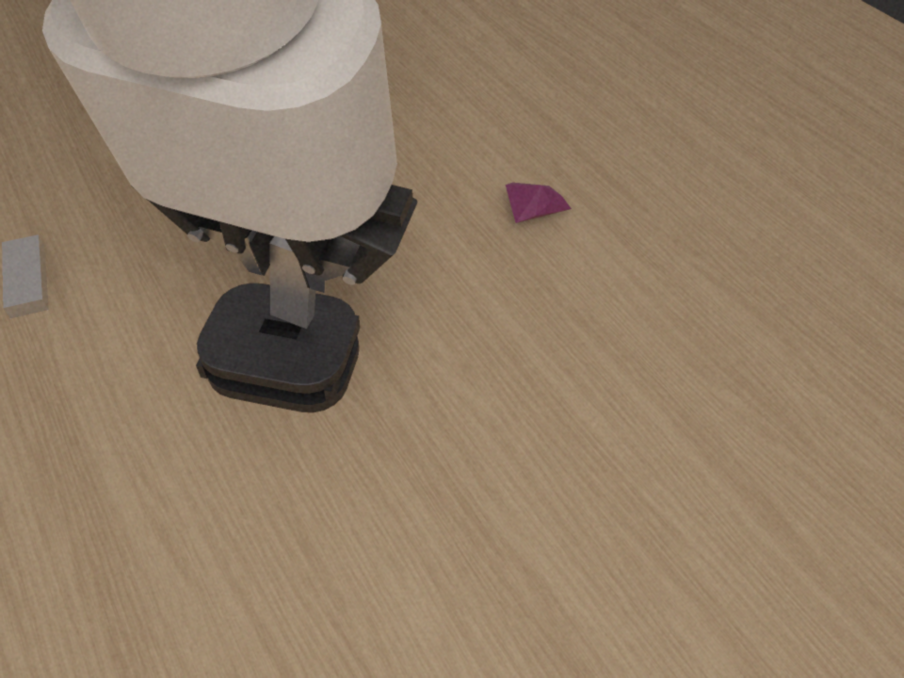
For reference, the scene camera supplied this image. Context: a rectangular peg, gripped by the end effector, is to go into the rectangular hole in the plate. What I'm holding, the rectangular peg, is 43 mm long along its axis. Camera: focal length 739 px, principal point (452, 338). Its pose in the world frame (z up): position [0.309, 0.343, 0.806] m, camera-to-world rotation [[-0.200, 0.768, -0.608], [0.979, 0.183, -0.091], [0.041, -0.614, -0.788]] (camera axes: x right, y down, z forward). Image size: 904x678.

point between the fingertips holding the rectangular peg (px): (296, 261)
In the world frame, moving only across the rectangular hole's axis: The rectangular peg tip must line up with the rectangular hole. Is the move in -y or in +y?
-y
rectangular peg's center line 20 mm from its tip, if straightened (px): (285, 282)
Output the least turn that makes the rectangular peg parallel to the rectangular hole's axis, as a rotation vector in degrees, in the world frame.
[9, 0, 0]
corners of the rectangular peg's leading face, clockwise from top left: (278, 302), (314, 315), (306, 328), (270, 314)
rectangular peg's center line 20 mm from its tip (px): (293, 284)
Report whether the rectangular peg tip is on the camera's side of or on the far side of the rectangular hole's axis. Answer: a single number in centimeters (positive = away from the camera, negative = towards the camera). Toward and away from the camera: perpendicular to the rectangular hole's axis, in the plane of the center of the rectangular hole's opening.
0.13
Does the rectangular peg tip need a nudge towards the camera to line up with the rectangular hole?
yes
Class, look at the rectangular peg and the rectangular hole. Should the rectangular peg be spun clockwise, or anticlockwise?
anticlockwise
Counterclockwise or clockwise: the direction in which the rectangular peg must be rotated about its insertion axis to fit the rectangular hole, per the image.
counterclockwise
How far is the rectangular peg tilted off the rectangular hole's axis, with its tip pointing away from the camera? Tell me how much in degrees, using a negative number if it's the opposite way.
4
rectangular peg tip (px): (292, 315)
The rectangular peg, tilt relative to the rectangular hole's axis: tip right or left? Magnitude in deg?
8° left
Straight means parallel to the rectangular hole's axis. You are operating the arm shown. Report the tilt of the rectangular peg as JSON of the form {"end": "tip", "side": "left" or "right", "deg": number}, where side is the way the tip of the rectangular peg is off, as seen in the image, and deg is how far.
{"end": "tip", "side": "left", "deg": 8}
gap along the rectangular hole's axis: 0.57 cm
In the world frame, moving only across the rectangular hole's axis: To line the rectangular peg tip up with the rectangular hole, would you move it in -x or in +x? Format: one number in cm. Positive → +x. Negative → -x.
0.39
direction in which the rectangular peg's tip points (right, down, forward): [-0.19, 0.58, 0.79]
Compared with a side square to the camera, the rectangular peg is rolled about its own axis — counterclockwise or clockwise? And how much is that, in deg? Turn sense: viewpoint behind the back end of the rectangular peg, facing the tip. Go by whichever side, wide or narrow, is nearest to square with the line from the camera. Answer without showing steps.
24° clockwise
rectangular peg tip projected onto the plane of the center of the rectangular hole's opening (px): (293, 323)
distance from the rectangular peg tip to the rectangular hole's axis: 0.59 cm
